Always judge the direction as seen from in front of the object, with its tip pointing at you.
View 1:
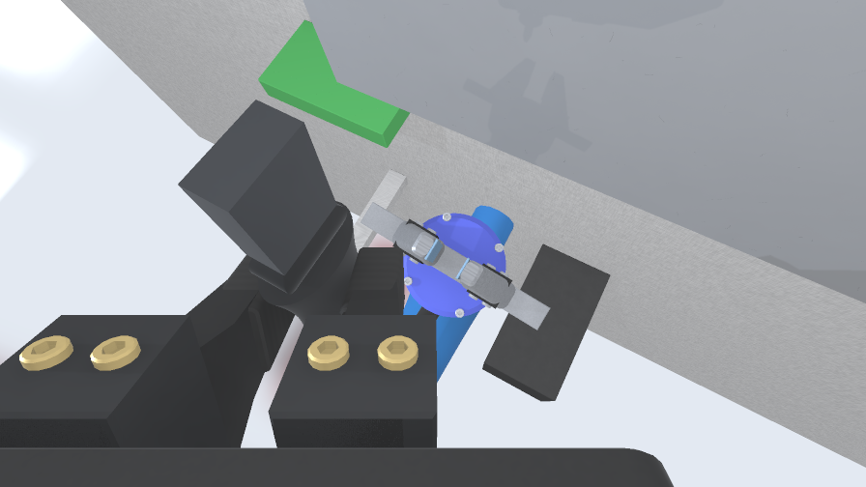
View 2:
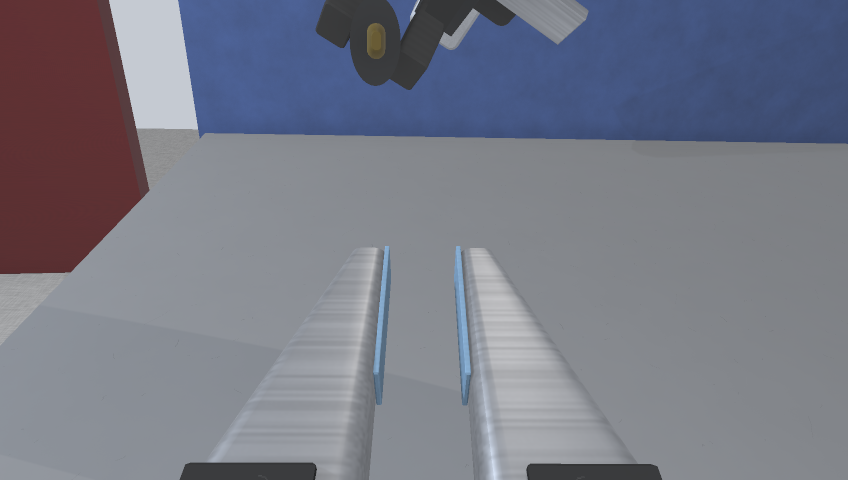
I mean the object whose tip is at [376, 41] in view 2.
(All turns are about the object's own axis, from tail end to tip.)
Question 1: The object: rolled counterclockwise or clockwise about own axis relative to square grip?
counterclockwise
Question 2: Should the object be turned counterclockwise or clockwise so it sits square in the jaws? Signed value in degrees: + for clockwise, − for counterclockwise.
29
